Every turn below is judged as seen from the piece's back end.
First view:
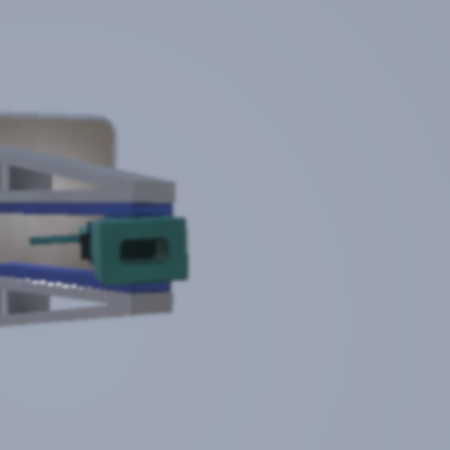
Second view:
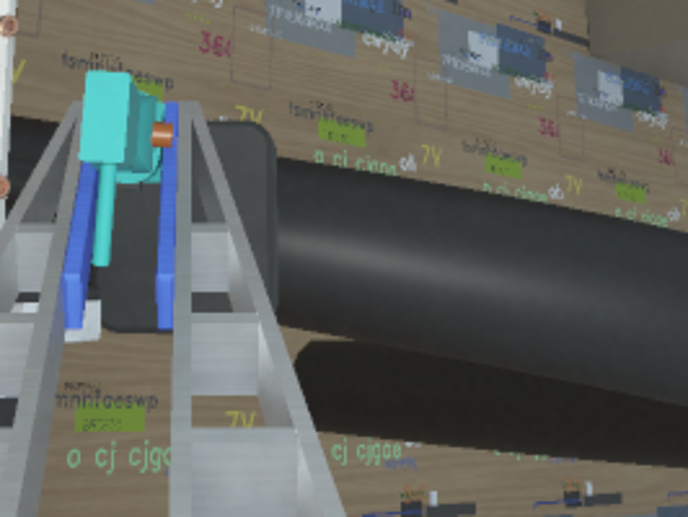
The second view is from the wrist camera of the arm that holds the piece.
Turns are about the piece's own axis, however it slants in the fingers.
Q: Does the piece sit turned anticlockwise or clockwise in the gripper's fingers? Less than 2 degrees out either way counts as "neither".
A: clockwise
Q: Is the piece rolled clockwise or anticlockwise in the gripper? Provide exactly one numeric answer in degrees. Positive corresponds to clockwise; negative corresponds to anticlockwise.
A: 4
